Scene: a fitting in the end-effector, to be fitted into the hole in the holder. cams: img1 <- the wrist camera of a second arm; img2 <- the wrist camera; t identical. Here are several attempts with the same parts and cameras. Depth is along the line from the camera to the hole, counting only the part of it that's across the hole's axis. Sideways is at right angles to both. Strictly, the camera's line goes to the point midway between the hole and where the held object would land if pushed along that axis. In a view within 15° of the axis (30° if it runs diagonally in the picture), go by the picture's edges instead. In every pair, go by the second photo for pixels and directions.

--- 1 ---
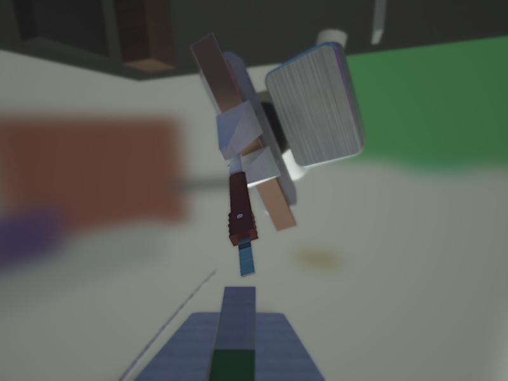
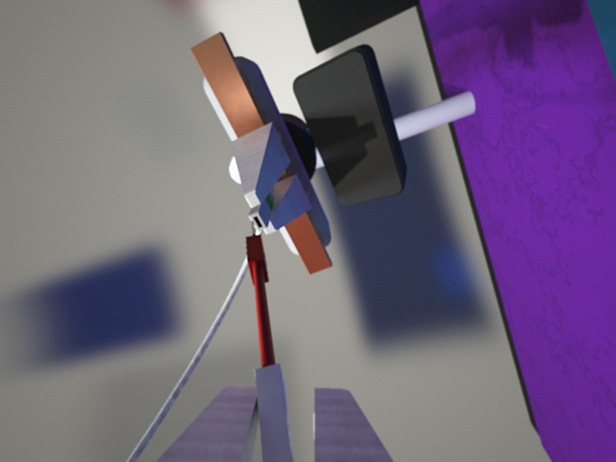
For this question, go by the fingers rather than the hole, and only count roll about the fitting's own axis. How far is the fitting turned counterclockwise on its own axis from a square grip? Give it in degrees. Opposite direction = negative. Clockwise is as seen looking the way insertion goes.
+6
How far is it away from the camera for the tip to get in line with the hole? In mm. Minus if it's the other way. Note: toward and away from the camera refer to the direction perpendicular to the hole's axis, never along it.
+1.1

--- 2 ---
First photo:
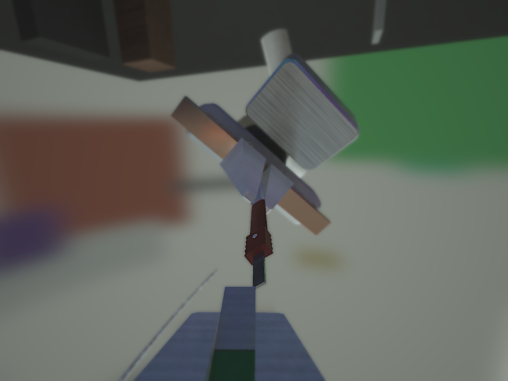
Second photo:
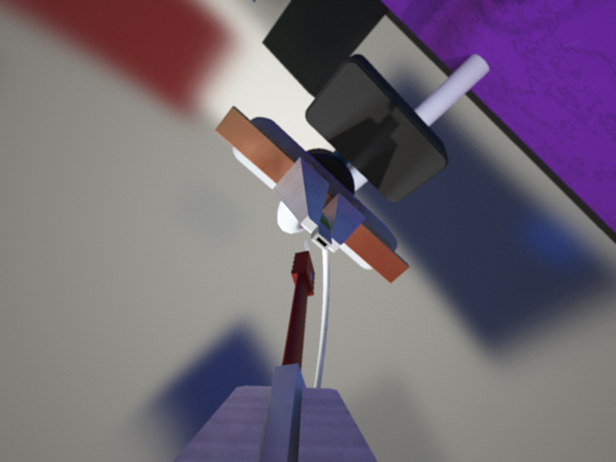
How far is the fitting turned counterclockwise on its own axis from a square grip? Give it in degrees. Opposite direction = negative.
+14
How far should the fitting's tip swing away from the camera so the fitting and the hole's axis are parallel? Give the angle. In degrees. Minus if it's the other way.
+2
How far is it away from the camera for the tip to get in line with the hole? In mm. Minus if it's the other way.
+0.8

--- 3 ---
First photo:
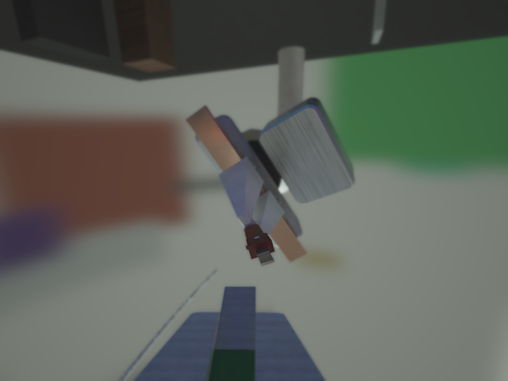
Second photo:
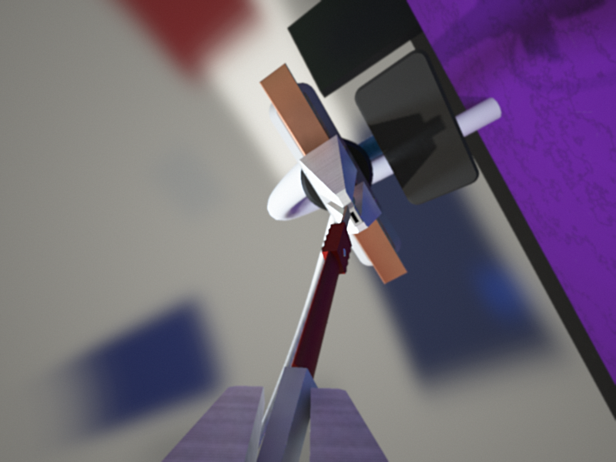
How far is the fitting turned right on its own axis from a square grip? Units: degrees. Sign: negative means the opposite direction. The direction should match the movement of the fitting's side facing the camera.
-19
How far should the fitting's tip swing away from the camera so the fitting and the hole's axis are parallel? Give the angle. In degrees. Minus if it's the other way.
+9
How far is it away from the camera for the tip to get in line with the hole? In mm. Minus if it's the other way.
+6.8

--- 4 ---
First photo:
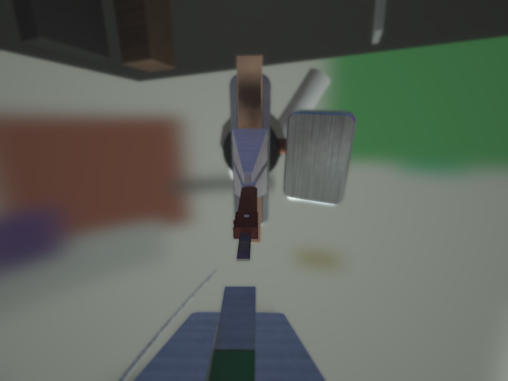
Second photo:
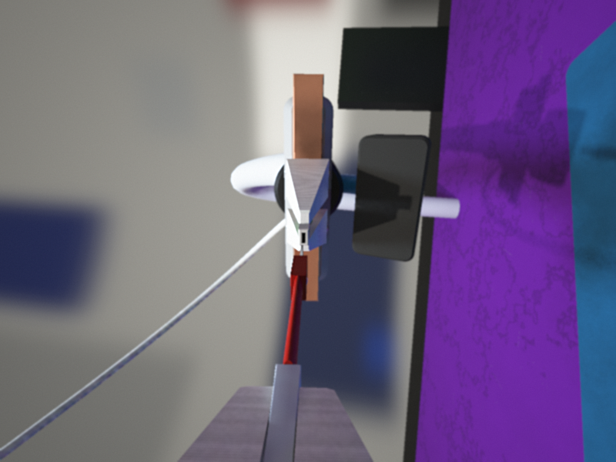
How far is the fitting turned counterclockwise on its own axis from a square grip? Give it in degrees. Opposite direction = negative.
0
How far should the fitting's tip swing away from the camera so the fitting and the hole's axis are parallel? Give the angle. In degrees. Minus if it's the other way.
0
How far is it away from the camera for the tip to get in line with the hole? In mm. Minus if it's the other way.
0.0

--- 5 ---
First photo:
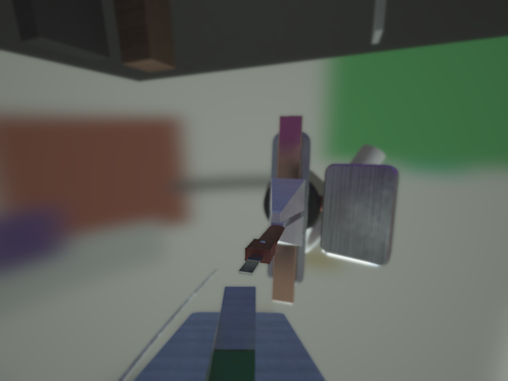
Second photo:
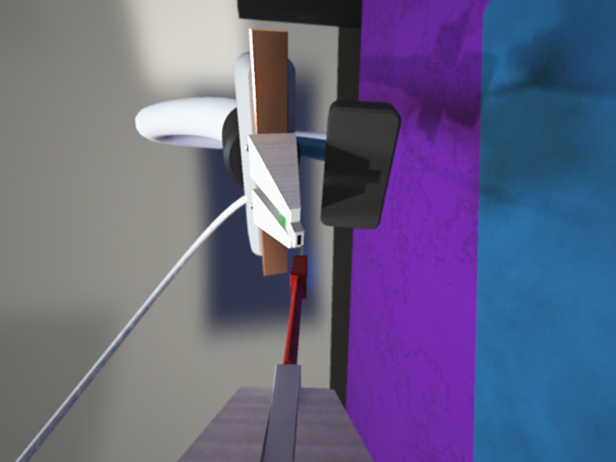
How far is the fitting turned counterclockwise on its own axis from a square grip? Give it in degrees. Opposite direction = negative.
0
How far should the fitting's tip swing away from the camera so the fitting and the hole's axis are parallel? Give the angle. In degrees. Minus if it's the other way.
-19
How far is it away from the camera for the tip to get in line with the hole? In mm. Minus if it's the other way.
+1.0
